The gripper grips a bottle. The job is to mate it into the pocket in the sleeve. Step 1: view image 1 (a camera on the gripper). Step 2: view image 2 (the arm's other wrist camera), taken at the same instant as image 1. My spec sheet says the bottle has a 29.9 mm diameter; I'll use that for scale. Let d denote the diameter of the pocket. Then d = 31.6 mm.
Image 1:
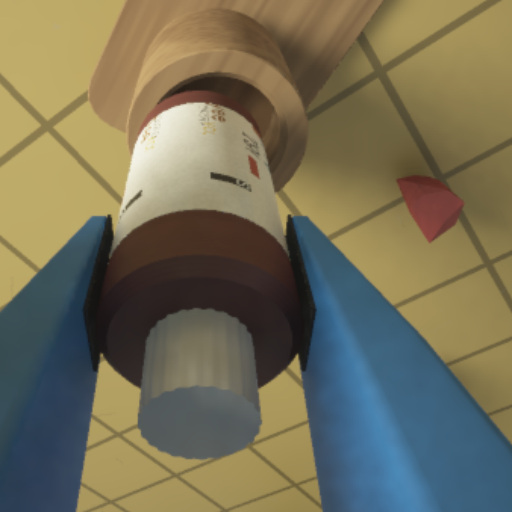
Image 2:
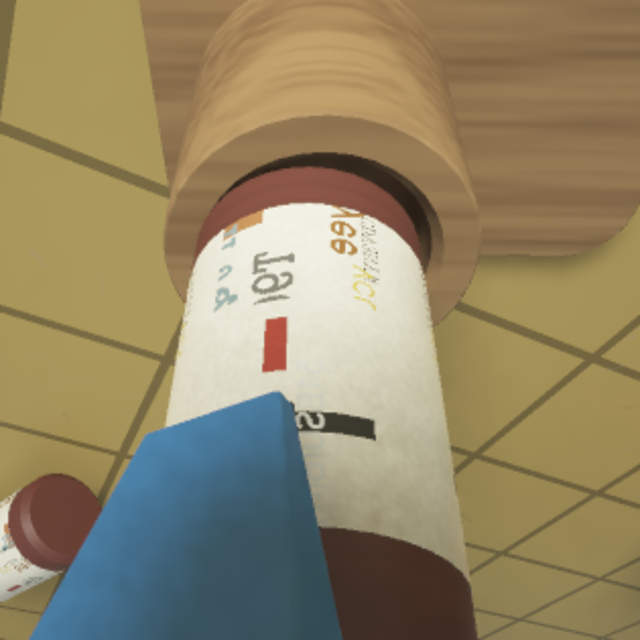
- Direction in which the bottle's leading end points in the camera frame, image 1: [0.00, -0.54, 0.84]
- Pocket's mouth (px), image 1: (217, 140)
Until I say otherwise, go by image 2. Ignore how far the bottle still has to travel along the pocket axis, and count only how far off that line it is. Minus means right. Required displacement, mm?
-1.9 mm
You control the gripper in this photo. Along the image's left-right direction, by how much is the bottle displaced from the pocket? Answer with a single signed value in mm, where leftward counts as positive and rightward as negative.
+1.9 mm
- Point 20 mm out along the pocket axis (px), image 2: (321, 367)
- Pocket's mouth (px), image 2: (321, 262)
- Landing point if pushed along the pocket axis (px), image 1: (199, 139)
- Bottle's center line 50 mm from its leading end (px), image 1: (199, 291)
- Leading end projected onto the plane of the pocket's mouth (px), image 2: (307, 240)
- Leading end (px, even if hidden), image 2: (307, 257)
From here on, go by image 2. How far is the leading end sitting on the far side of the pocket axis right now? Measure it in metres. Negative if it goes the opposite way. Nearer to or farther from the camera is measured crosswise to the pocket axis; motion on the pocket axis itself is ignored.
-0.0039
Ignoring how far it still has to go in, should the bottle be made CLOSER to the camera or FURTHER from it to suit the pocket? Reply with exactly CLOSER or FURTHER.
FURTHER
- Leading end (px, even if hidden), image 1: (199, 146)
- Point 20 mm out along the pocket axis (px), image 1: (219, 181)
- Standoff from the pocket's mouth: 0.0036 m
